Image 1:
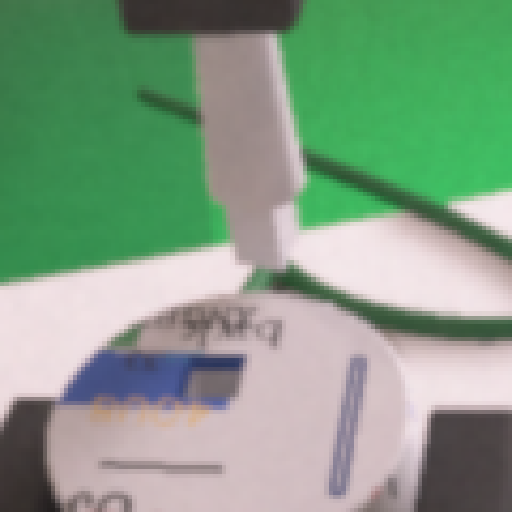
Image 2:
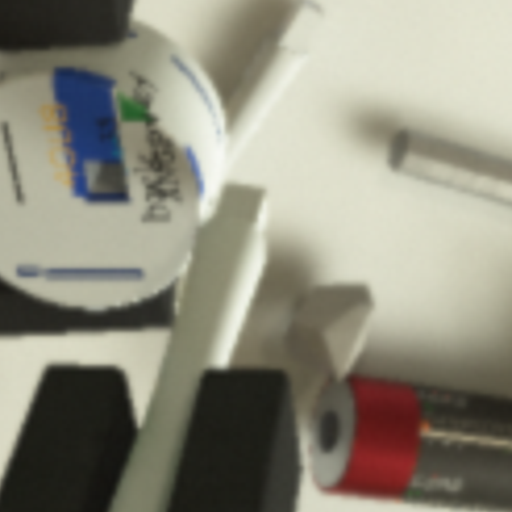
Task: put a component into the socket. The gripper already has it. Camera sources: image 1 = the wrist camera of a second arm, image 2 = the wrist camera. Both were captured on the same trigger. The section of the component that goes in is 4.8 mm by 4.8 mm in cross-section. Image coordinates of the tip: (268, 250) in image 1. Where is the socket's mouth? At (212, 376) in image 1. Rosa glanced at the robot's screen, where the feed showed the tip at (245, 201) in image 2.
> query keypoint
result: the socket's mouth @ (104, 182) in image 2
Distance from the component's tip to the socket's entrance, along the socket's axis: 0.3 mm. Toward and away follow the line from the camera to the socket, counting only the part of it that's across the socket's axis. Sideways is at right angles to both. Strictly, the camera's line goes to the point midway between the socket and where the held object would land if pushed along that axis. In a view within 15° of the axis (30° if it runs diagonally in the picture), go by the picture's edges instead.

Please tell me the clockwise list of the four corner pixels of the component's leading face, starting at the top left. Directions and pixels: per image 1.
(252, 230), (299, 237), (283, 272), (235, 264)
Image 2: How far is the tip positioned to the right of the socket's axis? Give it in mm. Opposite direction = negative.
15.6
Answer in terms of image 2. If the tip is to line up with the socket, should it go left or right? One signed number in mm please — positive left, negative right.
15.6
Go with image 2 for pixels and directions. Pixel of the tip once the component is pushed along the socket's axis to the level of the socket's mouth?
(245, 199)
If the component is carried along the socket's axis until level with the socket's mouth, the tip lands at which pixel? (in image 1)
(268, 253)
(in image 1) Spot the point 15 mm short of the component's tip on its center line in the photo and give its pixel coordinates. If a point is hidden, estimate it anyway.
(247, 125)
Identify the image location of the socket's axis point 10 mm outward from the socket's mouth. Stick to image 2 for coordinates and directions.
(82, 233)
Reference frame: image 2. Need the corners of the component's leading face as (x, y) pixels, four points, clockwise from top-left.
(225, 180), (267, 187), (265, 221), (223, 215)
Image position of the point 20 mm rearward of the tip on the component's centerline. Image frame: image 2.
(208, 318)
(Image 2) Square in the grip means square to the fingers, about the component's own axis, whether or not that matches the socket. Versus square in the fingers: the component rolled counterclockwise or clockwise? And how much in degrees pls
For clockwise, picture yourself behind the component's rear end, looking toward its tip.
9° clockwise
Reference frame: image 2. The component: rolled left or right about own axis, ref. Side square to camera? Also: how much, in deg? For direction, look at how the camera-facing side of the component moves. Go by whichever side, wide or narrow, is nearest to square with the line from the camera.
Unclear from this view: somewhere between 34° left and 6° left. A closer look or another angle would help.
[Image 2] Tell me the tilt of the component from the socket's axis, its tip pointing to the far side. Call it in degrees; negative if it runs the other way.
-3
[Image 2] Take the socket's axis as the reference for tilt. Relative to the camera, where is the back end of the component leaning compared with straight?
Away from the camera
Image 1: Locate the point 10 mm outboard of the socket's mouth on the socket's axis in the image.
(189, 290)
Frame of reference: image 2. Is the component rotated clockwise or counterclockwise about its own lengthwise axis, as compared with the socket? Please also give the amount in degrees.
9° clockwise
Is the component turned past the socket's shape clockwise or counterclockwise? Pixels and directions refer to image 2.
clockwise
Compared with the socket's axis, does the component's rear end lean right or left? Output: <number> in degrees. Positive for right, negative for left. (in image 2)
-1
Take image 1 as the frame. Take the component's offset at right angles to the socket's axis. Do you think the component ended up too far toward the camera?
No
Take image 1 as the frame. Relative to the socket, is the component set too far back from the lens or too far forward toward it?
Too far back from the lens, 14.4 mm.
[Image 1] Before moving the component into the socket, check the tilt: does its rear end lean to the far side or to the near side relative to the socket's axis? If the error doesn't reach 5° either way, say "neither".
neither
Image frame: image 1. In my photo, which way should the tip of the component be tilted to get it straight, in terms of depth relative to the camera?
Toward the camera
